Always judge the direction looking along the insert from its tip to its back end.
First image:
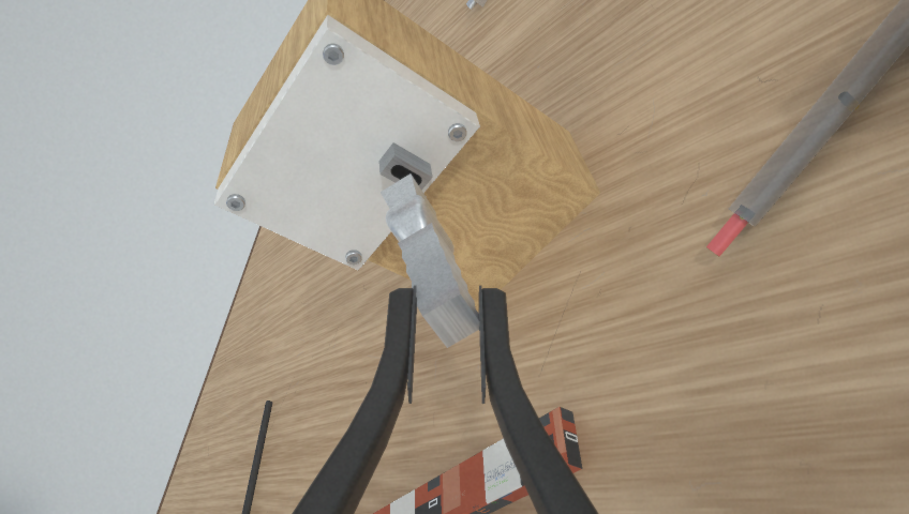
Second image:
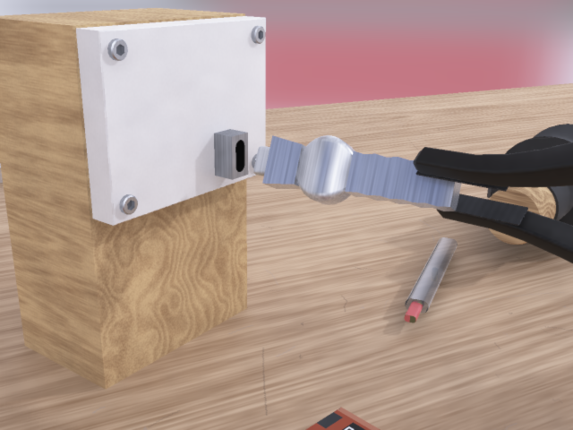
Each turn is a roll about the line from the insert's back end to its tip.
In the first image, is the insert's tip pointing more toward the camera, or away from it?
Away

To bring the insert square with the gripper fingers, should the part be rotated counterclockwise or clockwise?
Counterclockwise
